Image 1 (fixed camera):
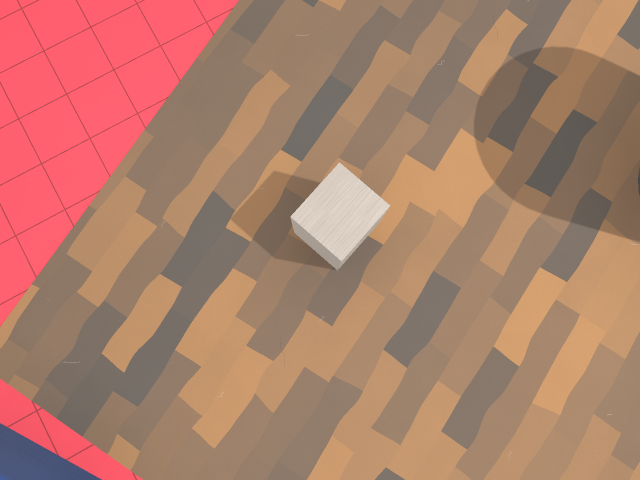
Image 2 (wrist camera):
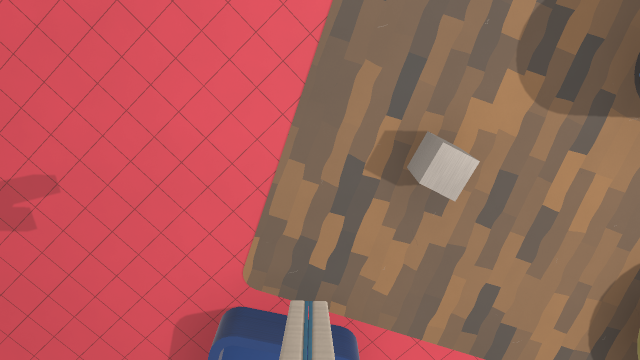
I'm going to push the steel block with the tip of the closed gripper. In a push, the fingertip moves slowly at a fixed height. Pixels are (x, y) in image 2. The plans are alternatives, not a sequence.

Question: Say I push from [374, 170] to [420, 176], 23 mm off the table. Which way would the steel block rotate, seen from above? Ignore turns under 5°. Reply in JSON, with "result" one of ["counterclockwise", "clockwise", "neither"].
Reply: {"result": "counterclockwise"}

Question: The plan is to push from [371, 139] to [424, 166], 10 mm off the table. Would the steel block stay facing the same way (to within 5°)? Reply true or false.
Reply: false

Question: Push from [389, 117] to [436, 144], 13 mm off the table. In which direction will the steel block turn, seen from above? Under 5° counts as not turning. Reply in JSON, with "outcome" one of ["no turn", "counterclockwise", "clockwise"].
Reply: {"outcome": "clockwise"}

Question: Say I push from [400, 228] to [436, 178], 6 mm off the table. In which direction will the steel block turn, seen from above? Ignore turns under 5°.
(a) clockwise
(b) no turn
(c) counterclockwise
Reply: c

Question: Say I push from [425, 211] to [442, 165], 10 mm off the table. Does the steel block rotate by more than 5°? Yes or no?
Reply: Yes

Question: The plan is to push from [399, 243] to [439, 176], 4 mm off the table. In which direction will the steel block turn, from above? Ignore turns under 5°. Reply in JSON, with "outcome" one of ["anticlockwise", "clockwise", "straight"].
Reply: {"outcome": "anticlockwise"}
